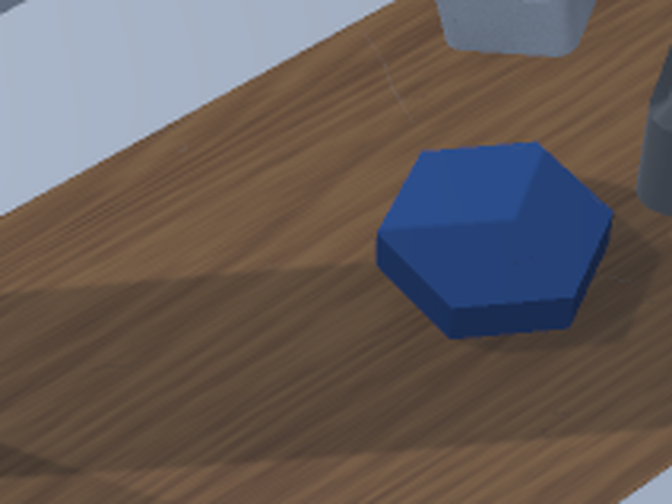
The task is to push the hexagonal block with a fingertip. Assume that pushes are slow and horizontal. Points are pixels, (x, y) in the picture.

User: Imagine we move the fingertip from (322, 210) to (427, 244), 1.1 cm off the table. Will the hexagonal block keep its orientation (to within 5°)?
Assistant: No
